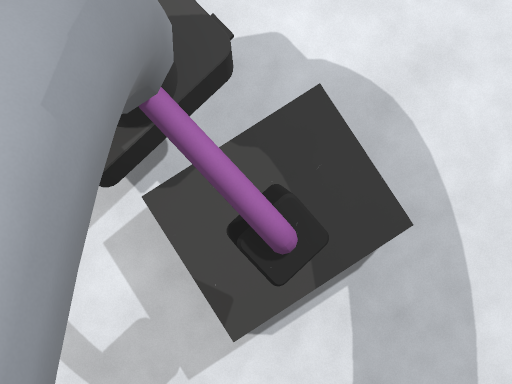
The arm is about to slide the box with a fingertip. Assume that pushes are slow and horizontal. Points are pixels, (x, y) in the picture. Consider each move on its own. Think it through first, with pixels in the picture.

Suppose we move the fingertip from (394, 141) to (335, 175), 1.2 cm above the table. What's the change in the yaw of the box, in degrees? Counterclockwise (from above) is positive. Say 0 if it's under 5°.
Center of mass: (276, 213)
Looking along the push, its line passes 0.2 cm right of the center of mass.
That leaves almost no lever to turn it.
Answer: 0

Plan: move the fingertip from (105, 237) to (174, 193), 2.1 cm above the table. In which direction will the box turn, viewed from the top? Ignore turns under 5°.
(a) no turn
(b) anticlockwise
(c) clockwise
Center of mass: (276, 213)
Looking along the push, its line passes 4.5 cm left of the center of mass.
Pushing on the left turns it clockwise.
Answer: c

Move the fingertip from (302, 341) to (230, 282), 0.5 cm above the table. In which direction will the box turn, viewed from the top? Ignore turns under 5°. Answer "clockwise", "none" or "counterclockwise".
Center of mass: (276, 213)
Looking along the push, its line passes 5.3 cm left of the center of mass.
Pushing on the left turns it clockwise.
Answer: clockwise

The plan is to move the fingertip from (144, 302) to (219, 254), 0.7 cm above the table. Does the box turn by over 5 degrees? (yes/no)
Center of mass: (276, 213)
Looking along the push, its line passes 0.2 cm right of the center of mass.
That leaves almost no lever to turn it.
Answer: no

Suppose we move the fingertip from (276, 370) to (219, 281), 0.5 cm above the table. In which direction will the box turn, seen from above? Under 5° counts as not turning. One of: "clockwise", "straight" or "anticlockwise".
Center of mass: (276, 213)
Looking along the push, its line passes 5.4 cm left of the center of mass.
Pushing on the left turns it clockwise.
Answer: clockwise

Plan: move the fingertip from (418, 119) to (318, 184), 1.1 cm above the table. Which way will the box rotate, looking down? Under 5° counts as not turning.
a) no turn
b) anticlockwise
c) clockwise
Center of mass: (276, 213)
Looking along the push, its line passes 0.1 cm right of the center of mass.
That leaves almost no lever to turn it.
Answer: a
